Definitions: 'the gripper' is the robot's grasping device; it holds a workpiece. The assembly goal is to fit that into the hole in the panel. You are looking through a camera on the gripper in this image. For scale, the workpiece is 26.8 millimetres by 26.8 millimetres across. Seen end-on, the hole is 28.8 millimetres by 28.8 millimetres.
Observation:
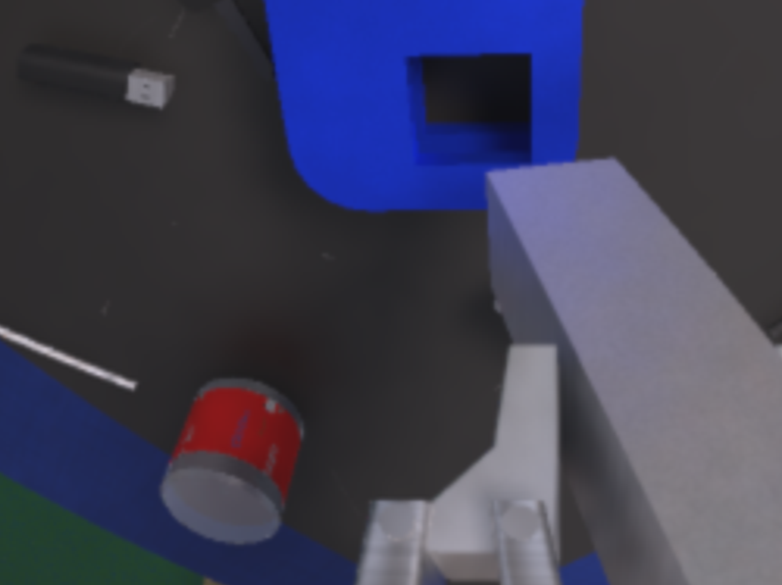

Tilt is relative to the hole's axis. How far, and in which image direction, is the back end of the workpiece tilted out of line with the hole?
14.1° to the right

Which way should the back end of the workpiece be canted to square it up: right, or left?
It should be canted left.

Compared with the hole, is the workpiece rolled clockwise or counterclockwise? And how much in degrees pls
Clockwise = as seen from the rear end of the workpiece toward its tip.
0.0°

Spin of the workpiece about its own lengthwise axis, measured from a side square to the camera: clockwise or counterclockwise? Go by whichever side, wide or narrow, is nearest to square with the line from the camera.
clockwise

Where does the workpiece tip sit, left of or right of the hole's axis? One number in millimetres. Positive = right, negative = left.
18.7

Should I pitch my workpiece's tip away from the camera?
No.

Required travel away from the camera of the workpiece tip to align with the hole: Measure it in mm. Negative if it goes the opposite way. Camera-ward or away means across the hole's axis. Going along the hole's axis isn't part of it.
-11.5

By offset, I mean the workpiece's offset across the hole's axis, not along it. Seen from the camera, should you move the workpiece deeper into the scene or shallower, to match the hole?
Shallower
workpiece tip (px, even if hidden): (549, 220)
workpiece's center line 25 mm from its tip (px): (586, 282)
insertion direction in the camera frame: [0.00, -0.66, 0.75]
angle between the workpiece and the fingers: 28.9°
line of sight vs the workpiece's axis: 32.0°
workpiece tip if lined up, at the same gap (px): (461, 168)
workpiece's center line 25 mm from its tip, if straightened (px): (552, 293)
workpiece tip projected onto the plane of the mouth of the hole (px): (547, 158)
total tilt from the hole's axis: 15.0°
